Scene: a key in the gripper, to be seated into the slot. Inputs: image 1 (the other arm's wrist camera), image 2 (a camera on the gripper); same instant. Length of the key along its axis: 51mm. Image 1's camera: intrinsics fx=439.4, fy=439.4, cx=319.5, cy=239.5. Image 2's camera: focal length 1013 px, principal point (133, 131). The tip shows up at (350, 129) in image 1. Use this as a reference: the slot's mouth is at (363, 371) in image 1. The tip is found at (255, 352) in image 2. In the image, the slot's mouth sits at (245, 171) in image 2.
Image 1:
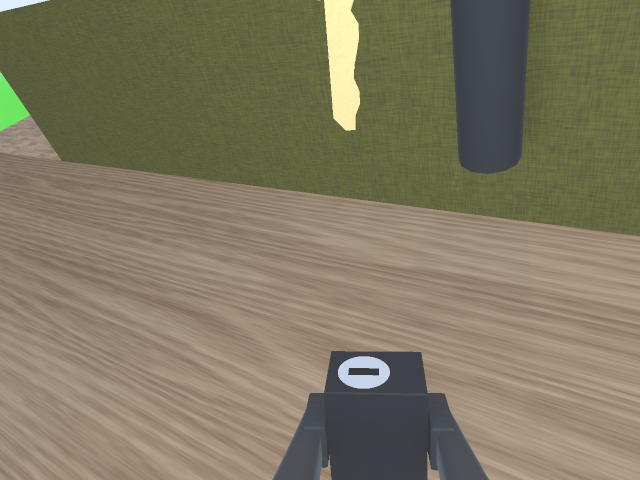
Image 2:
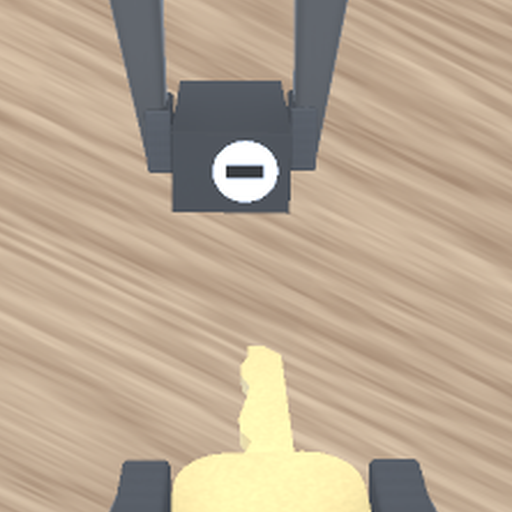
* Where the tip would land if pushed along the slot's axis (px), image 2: (247, 208)
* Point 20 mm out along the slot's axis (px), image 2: (247, 206)
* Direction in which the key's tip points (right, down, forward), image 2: [0.07, -0.31, 0.95]
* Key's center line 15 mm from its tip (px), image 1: (346, 60)
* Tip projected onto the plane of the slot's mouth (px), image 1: (362, 353)

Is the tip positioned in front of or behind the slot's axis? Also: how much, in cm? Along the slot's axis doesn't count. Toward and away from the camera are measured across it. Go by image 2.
0.82 cm behind

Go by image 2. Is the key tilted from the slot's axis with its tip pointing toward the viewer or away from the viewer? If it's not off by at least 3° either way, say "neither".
neither
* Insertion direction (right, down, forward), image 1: [0.08, 0.94, 0.34]
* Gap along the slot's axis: 6.06 cm
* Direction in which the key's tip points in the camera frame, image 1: [0.09, 0.94, 0.32]

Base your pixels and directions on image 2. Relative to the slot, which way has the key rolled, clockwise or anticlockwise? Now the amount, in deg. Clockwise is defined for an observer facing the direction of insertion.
3° anticlockwise
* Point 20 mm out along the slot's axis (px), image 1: (360, 303)
